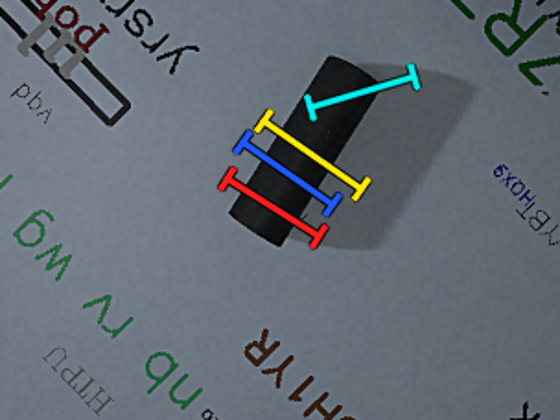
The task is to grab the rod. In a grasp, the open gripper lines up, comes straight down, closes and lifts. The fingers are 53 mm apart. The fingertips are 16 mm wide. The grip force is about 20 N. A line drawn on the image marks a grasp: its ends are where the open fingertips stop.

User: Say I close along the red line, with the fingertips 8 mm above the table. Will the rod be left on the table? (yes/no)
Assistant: no
